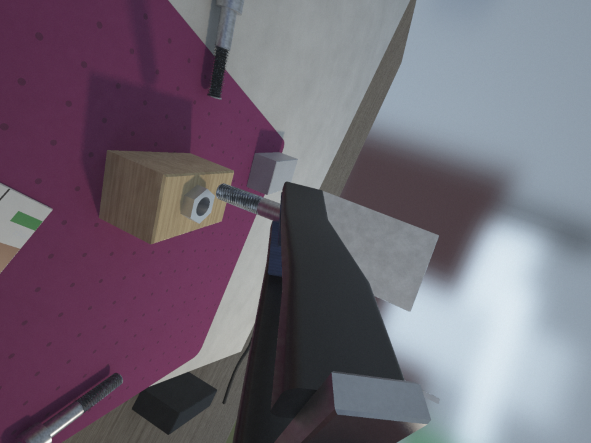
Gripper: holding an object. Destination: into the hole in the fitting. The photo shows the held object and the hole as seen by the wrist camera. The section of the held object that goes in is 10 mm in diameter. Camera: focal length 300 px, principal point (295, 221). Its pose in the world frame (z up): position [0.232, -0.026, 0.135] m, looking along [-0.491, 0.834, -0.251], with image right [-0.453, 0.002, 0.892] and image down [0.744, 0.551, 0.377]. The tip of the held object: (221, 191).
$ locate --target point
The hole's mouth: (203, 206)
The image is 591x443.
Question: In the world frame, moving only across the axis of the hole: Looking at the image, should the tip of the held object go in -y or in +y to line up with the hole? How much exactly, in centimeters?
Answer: 0.22 cm +y
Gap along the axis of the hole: 0.44 cm
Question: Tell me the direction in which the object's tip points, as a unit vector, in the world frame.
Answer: [-0.07, 0.19, -0.98]
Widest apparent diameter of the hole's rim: 21 px
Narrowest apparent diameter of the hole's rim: 11 px
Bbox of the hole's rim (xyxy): [196, 196, 209, 216]
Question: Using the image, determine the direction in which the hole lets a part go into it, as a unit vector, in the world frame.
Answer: [0.00, 0.00, -1.00]
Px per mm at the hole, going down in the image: 1.8
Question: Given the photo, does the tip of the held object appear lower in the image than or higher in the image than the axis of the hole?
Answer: Higher
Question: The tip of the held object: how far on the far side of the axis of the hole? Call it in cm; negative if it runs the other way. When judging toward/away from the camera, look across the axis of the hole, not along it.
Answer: +0.40
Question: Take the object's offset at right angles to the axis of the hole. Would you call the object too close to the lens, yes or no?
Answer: No
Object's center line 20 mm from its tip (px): (248, 201)
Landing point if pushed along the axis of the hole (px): (215, 188)
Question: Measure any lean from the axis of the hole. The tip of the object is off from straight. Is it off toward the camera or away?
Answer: away
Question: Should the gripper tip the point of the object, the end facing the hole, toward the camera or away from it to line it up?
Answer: Toward the camera
